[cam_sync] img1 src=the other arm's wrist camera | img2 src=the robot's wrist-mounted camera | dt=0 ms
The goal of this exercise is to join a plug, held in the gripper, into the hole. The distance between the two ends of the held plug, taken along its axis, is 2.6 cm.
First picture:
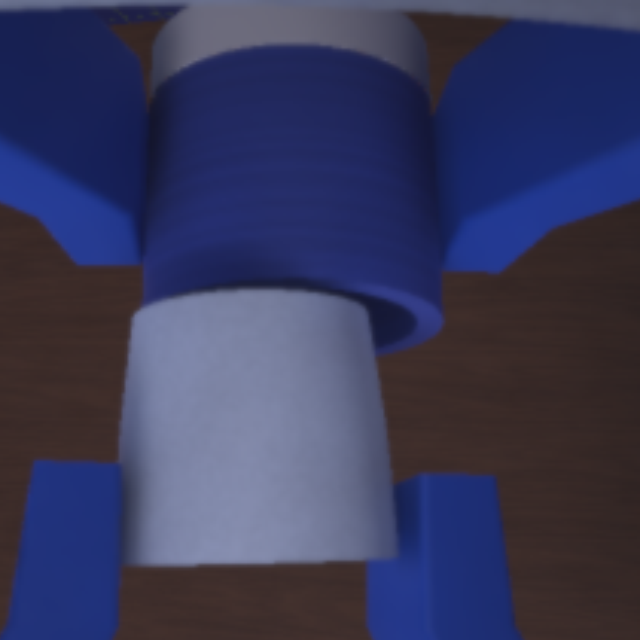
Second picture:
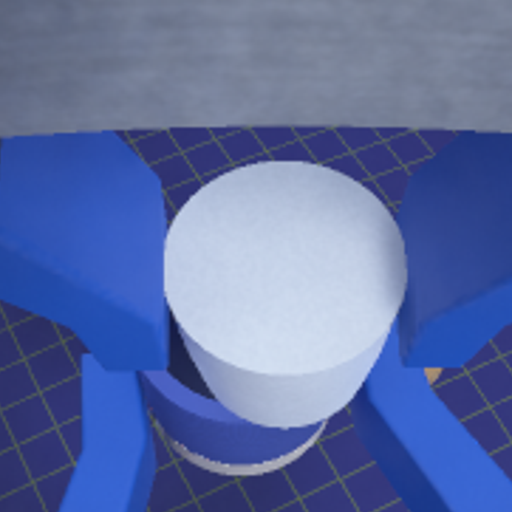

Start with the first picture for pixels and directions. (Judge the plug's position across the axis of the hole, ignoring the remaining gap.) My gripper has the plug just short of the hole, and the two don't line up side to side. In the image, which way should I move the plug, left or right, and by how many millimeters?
Right, 4.6 mm
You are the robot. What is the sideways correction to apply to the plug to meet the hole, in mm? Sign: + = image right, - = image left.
+4.6 mm
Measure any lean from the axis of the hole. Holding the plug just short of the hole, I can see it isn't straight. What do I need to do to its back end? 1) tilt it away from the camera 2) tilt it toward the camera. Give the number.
2
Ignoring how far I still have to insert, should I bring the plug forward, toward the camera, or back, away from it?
I should bring it back.
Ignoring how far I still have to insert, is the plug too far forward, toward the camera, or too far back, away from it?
It's too far forward.
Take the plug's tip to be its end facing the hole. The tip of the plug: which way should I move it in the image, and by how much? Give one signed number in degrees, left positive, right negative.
-2°
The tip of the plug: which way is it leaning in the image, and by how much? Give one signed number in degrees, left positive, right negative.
2°
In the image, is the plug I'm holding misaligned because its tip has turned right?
No
